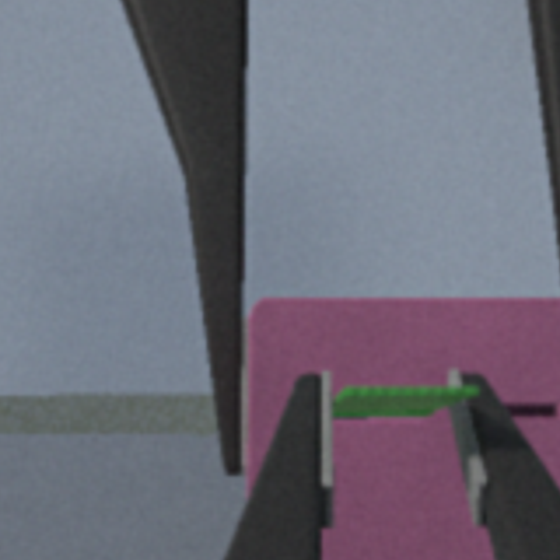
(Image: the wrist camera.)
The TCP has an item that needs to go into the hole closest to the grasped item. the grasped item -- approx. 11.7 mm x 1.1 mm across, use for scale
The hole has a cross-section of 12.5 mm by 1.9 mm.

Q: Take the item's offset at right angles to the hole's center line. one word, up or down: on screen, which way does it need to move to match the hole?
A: up
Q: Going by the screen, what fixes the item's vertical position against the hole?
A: Bring it higher
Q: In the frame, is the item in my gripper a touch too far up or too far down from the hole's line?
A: down
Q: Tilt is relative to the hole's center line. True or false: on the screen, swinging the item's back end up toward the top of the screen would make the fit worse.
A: True
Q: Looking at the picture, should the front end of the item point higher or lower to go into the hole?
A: higher
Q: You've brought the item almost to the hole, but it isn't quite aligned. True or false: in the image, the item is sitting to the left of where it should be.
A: True
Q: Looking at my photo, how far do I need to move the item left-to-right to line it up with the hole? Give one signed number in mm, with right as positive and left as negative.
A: +2.7 mm
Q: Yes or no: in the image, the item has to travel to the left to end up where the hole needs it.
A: No
